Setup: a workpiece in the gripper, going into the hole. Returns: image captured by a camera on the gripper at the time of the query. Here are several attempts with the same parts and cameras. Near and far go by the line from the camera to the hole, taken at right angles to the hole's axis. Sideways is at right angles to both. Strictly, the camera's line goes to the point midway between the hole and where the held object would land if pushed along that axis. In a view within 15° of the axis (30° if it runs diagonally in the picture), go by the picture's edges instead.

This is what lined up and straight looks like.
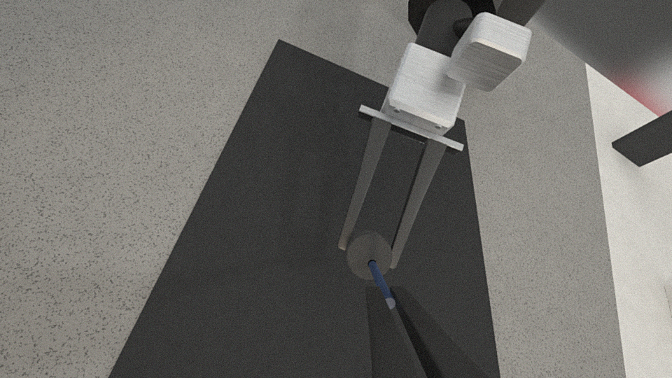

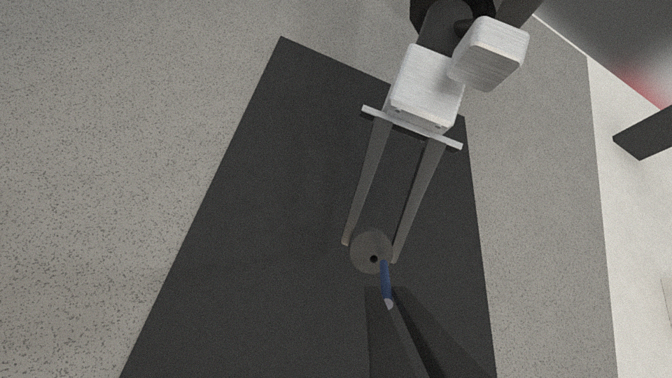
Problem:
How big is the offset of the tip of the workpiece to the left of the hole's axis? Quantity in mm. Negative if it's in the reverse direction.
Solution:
-5
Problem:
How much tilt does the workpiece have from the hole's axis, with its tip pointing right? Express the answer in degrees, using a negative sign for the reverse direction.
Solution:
7
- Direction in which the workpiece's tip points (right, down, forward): [0.12, -0.04, 0.99]

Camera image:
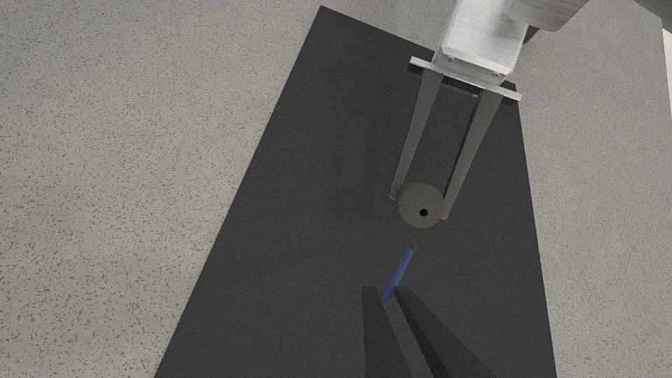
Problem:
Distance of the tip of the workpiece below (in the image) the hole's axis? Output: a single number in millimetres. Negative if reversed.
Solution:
24
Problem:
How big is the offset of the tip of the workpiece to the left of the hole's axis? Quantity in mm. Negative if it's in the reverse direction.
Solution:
11
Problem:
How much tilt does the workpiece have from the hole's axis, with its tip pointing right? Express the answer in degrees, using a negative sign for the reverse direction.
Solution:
19
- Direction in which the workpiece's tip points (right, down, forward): [0.43, -0.22, 0.88]

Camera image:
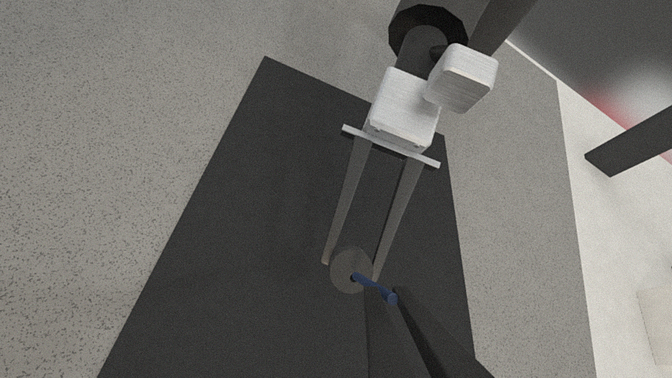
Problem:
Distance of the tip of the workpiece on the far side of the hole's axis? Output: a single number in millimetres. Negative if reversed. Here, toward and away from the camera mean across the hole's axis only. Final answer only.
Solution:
-4
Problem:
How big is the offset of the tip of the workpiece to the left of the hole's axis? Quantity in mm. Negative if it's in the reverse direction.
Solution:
-2
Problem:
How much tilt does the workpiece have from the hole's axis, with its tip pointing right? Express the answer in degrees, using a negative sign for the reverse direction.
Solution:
-11
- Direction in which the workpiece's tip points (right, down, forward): [-0.22, 0.13, 0.97]

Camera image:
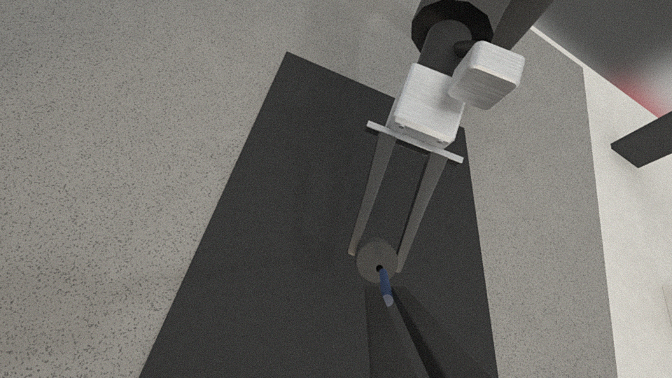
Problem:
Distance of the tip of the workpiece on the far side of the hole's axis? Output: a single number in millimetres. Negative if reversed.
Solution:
-3
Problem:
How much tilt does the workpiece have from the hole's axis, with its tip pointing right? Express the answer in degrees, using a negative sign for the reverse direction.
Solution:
4
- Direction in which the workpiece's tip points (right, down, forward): [0.12, 0.09, 0.99]

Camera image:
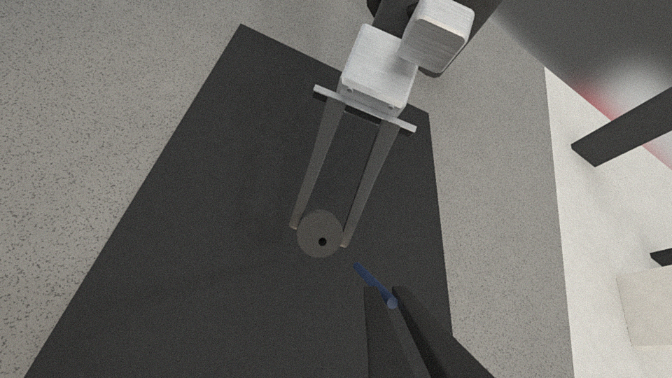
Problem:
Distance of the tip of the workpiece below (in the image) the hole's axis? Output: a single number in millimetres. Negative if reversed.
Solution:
16
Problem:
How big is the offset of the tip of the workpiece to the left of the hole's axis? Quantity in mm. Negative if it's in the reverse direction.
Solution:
-23
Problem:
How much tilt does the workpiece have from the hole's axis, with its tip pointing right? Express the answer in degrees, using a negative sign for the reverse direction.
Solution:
-7
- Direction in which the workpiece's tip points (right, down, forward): [-0.21, 0.00, 0.98]

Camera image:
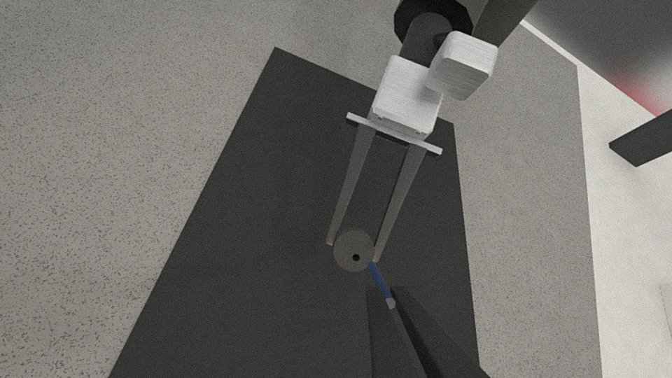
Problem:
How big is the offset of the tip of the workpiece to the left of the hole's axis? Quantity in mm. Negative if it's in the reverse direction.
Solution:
-9
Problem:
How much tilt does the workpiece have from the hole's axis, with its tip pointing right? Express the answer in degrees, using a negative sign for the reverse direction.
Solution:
-1
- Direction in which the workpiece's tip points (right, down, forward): [-0.03, -0.01, 1.00]

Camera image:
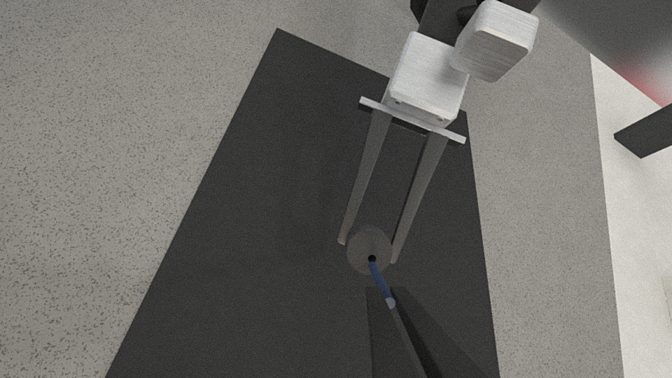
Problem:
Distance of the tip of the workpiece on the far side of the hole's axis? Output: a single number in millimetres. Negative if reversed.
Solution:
4
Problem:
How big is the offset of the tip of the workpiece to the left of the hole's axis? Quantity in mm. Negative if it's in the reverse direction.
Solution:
2
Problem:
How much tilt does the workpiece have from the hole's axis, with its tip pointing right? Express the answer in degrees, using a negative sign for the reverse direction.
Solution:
-1
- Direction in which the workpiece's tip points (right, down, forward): [-0.02, -0.01, 1.00]
